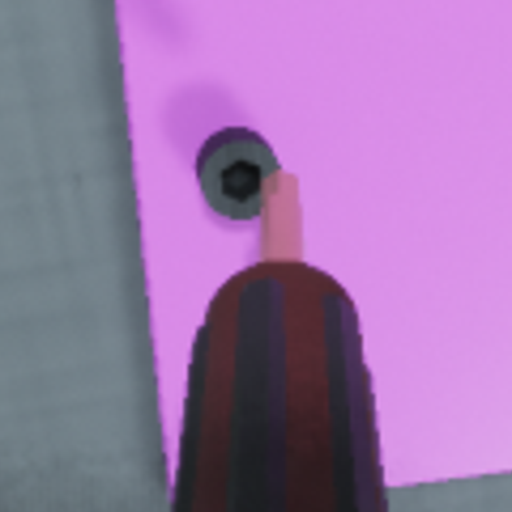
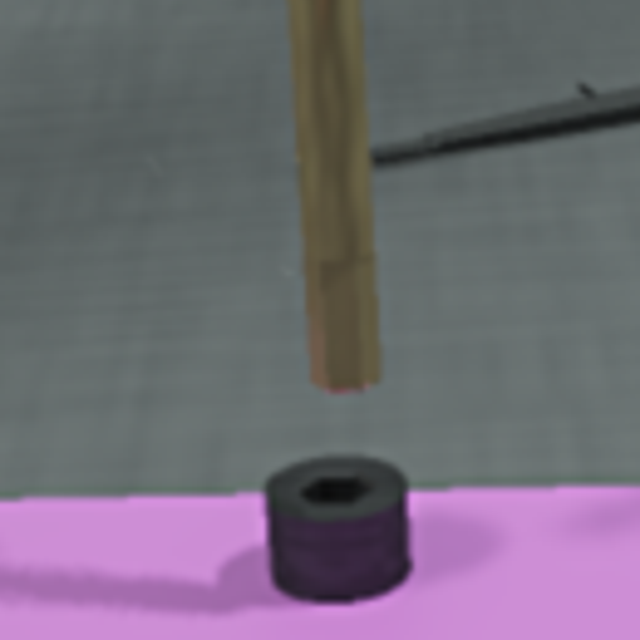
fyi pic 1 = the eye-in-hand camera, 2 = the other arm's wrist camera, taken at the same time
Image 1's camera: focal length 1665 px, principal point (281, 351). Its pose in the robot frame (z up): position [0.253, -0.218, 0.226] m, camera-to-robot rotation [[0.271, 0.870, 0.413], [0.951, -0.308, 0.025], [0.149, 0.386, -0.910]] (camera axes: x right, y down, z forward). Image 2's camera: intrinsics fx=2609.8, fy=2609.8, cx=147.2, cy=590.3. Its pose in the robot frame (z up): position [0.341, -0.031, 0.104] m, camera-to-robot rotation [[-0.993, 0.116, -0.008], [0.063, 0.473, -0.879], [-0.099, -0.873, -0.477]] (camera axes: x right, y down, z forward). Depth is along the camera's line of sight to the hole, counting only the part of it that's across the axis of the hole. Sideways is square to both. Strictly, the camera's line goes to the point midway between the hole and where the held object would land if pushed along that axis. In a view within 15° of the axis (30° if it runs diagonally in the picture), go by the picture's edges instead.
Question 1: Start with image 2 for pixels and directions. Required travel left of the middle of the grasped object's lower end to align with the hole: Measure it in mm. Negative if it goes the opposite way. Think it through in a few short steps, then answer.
Tip at (346, 385), hole at (335, 487)
Gap along the axis ≈ 10.4 mm
Pushed straight in, it lands at (355, 510)
Its miss has a component of 18.4 px right
Scale that way ≈ 13.14 px/mm
Offset = 18.4 / 13.14 = 1.4 mm
Answer: 1.4

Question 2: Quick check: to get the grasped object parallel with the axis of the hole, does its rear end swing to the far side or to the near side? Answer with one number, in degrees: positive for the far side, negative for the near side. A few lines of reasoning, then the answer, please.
If it were straight, the grasped object would be seen about 66° from end-on
It's seen about 74° from end-on
Its rear end leans 74 - 66 = 8° to the far side, so its tip points to the near side
Answer: -8

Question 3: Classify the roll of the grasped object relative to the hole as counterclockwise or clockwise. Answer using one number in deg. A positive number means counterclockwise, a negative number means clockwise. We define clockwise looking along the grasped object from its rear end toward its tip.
3

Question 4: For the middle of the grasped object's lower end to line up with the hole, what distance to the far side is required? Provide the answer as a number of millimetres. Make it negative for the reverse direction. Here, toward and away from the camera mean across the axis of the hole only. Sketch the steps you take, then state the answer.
Image 2: tip at (346, 385), hole at (335, 487)
Image 1: tip at (281, 187), hole at (242, 180)
Let g be the gap along the axis, d the offset away from image 2's camera, and s the offset to the right in image 2
s ≈ 1.4 mm
In image 2 it looks 7.4 mm out along the axis: 0.89 g + 0.45 d = 7.4
In image 1 it looks 4.3 mm across the axis (right is positive): -0.98 d + 0.2 s = 4.3
Solving: g = 10.4 mm, d = -4.1 mm
Answer: 4.1
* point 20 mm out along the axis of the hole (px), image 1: (262, 228)
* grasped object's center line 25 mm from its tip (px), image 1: (281, 255)
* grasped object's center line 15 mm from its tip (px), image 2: (334, 183)
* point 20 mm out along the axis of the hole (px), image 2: (317, 244)
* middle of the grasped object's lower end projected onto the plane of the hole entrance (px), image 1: (270, 164)
